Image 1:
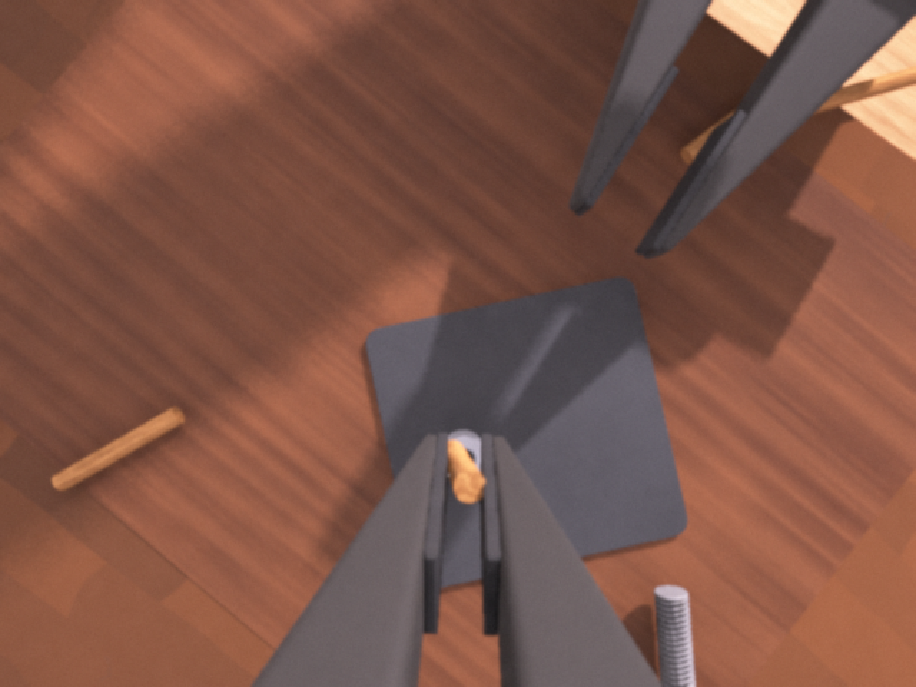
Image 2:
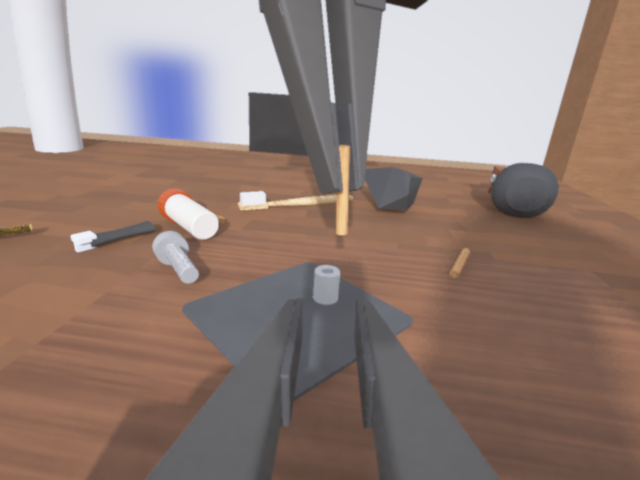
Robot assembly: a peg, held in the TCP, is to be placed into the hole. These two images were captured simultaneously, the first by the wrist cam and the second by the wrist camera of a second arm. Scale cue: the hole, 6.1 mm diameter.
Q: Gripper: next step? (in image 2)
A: Tilt the peg's back end 4 degrees to the right and 2 degrees away from the viewer, pivoting on its tip. Shift the peg 5.7 mm to the left and 2.9 mm away from the viewer. Then guide it straight in.
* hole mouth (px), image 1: [464, 459]
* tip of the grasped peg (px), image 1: [452, 451]
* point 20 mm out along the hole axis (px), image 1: [465, 472]
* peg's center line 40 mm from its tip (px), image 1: [468, 484]
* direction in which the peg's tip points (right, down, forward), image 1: [-0.08, 0.04, 1.00]
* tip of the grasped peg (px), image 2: [341, 232]
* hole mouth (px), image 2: [327, 270]
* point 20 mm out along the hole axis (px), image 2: [330, 235]
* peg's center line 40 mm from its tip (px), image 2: [343, 150]
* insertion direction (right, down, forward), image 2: [-0.06, 0.92, 0.39]
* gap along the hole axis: 22.8 mm
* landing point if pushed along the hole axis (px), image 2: [338, 273]
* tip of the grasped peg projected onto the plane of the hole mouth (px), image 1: [453, 440]
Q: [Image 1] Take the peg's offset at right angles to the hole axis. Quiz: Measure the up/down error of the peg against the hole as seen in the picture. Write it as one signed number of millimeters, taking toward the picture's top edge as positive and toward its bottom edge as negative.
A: +5.6 mm
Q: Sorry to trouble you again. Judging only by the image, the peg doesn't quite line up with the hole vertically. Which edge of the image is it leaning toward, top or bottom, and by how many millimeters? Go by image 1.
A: Top, 5.6 mm
